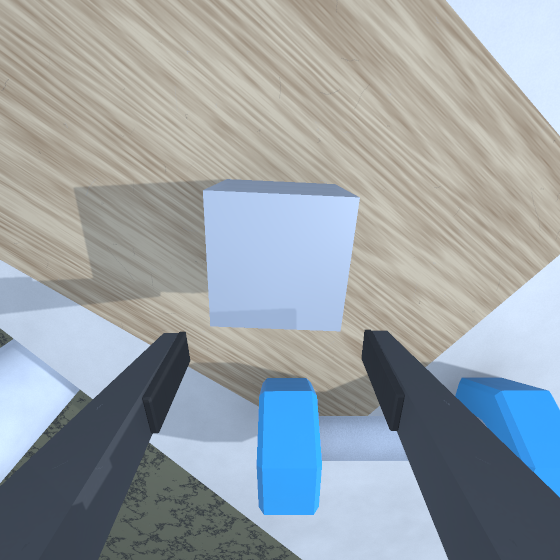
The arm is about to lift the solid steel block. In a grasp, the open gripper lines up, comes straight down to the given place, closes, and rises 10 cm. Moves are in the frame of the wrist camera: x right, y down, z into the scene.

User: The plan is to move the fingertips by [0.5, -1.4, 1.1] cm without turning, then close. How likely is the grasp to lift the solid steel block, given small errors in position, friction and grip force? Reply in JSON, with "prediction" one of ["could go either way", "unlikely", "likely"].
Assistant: {"prediction": "unlikely"}

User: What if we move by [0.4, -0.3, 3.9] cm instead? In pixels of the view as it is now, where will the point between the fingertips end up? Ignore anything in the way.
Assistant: [285, 320]

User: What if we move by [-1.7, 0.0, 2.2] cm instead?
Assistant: [237, 334]

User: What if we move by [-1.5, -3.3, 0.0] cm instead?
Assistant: [235, 254]
